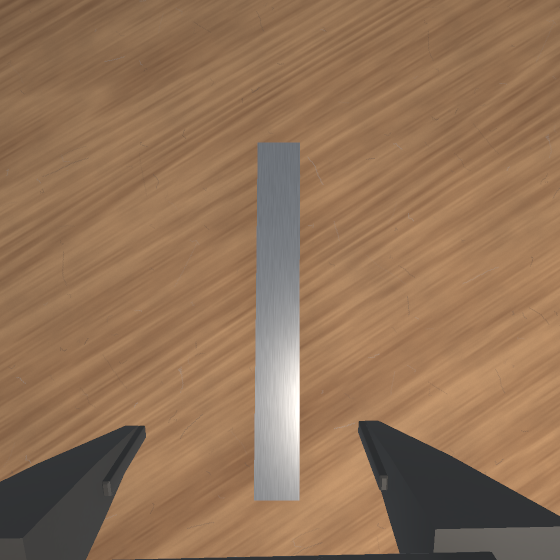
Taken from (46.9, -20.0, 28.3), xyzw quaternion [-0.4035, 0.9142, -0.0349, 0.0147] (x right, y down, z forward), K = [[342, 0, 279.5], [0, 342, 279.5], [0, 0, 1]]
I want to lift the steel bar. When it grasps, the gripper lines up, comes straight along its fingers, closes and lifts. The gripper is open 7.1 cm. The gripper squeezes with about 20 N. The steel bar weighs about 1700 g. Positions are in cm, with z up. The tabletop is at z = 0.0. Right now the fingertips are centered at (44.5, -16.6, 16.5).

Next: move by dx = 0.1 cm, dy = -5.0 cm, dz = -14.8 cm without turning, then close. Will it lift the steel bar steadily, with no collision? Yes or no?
No

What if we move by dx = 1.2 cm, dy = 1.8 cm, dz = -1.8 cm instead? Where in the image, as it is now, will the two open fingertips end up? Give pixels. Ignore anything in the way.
(109, 421) and (292, 417)

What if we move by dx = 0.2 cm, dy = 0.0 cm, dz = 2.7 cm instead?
(100, 461) and (375, 455)
